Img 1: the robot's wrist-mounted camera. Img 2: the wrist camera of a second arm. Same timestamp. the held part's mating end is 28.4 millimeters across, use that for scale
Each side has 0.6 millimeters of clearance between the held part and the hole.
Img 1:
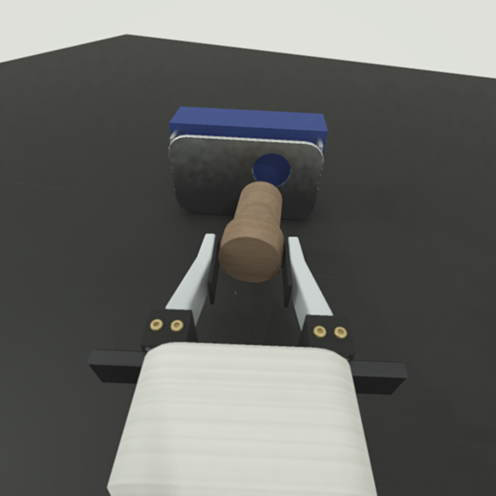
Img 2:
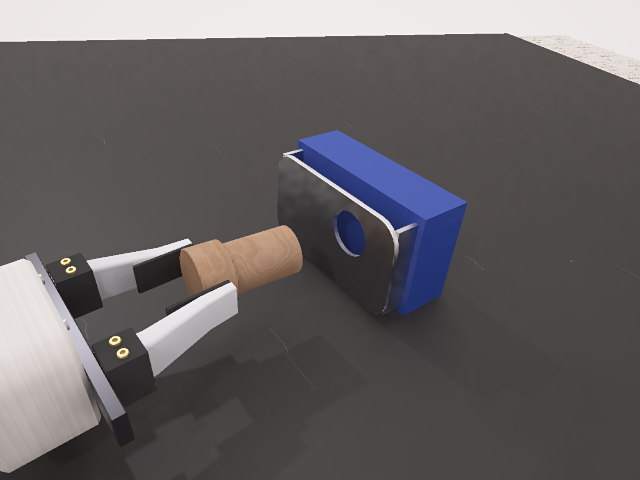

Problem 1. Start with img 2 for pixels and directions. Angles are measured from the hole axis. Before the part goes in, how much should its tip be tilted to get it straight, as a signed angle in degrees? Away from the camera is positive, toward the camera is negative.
+2°
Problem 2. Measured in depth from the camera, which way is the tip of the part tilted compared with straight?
Toward the camera
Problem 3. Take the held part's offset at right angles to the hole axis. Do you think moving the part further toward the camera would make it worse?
No
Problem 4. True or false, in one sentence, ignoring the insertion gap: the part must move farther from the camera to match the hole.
False, it must not move farther from the camera.
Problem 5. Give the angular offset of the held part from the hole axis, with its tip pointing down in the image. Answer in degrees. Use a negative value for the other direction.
+3
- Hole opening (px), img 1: [271, 171]
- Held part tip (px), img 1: [261, 200]
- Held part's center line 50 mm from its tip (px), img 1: [251, 250]
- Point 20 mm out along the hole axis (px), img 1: [270, 185]
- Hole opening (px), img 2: [348, 233]
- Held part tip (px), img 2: [289, 249]
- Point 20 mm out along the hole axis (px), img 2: [322, 243]
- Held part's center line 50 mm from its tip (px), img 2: [207, 276]
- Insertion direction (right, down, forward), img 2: [0.80, -0.31, 0.51]
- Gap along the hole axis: 40 mm
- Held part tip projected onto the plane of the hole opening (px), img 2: [342, 228]
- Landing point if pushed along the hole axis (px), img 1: [263, 170]
